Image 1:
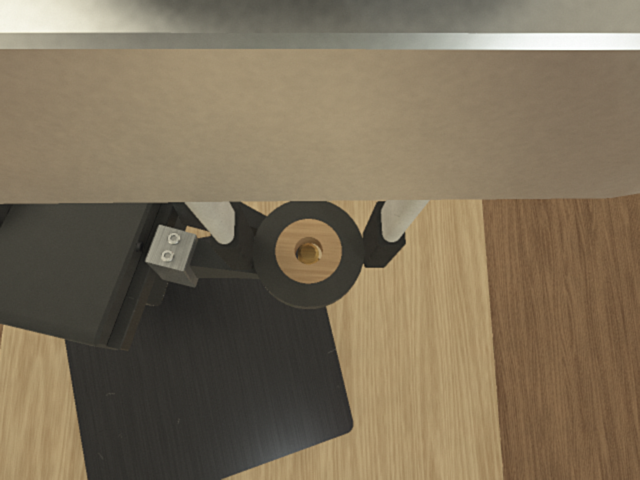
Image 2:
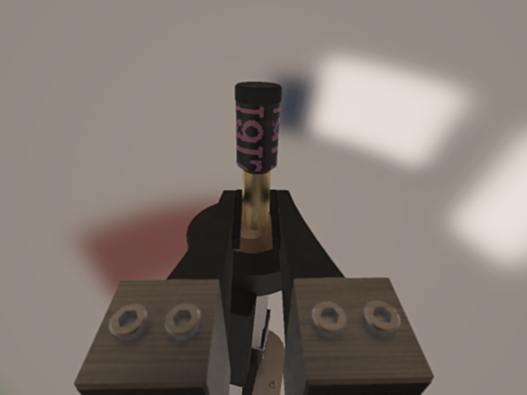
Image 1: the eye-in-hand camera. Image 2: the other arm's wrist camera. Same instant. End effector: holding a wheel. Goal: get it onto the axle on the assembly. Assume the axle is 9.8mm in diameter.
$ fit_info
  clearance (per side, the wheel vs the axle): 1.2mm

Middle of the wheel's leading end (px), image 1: (308, 256)
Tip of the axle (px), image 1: (308, 252)
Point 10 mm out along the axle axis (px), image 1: (308, 246)
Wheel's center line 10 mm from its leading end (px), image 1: (308, 250)
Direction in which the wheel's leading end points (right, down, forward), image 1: [-0.02, 0.26, 0.97]
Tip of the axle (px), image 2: (255, 225)
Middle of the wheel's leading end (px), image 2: (249, 228)
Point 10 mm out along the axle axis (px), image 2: (255, 246)
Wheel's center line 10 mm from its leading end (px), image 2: (248, 248)
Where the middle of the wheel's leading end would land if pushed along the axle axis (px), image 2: (249, 224)
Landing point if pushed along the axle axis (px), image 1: (308, 257)
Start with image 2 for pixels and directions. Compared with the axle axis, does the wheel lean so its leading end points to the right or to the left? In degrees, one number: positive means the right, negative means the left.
+3
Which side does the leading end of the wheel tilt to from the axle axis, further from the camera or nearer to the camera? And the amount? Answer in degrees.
1° nearer
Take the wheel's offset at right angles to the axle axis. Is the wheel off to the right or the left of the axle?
It's off to the left.
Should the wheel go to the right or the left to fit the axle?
It should go to the right.
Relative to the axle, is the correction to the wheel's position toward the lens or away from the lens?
Toward the lens
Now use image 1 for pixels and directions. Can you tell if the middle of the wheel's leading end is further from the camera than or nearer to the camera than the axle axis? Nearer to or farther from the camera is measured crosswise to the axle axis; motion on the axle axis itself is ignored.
Nearer
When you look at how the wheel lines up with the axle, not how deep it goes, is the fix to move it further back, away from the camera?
Yes
